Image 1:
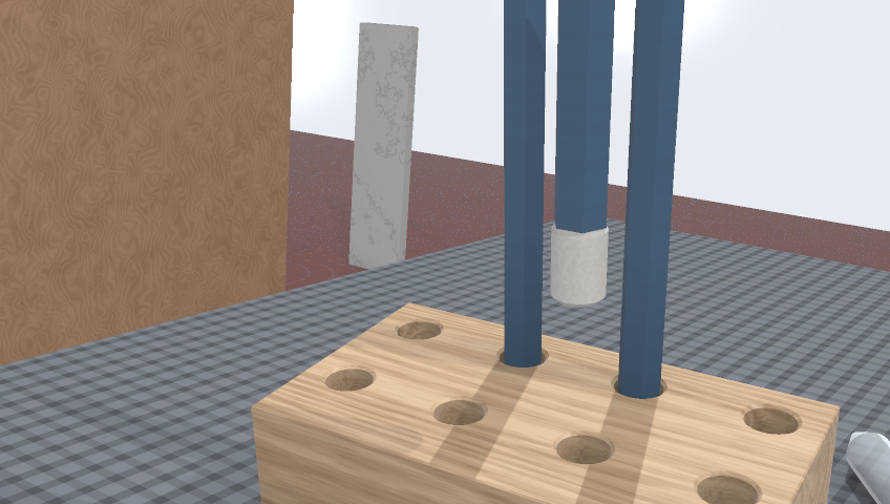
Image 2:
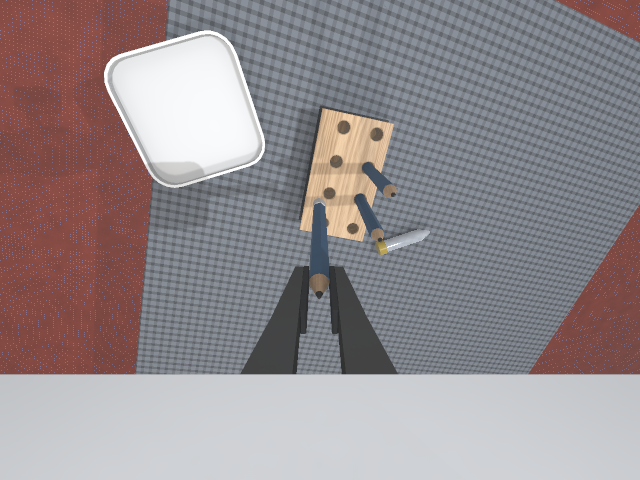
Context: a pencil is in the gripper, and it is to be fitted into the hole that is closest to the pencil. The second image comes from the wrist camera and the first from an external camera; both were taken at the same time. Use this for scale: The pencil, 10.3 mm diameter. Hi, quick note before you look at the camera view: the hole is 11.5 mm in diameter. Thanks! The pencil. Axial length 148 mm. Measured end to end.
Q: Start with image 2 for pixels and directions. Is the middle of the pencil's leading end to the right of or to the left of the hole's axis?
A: left
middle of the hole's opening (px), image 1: (583, 447)
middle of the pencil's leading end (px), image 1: (577, 297)
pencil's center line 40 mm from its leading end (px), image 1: (583, 85)
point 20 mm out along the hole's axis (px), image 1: (586, 361)
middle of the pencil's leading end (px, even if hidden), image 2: (319, 203)
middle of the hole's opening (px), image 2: (329, 193)
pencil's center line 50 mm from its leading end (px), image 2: (319, 222)
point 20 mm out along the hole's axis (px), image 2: (330, 198)
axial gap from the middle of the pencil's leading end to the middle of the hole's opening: 38.2 mm
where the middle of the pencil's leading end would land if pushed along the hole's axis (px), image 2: (319, 193)
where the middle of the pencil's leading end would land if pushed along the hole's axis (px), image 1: (572, 472)
